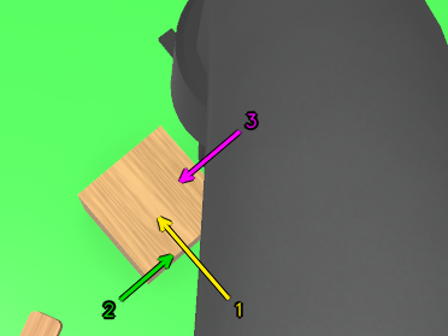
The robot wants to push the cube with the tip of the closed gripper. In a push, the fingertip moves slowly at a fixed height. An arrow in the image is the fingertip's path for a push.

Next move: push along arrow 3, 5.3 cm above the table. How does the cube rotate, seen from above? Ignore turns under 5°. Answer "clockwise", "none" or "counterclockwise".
none
